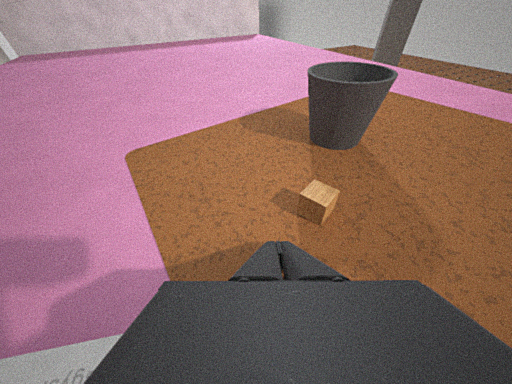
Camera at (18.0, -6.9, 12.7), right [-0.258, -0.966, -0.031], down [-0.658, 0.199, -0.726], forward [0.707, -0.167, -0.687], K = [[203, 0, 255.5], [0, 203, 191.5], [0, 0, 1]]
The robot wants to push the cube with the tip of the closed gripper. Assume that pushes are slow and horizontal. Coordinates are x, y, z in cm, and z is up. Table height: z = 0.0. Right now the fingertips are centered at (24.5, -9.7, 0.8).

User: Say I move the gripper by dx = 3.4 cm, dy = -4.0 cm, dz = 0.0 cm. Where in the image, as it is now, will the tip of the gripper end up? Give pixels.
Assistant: (310, 200)

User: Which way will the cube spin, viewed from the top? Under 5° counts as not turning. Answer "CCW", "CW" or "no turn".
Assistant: CW

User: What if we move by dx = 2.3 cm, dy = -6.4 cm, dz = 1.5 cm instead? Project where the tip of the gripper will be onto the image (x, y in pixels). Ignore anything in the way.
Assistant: (350, 189)

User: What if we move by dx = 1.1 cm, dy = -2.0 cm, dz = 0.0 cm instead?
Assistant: (299, 228)
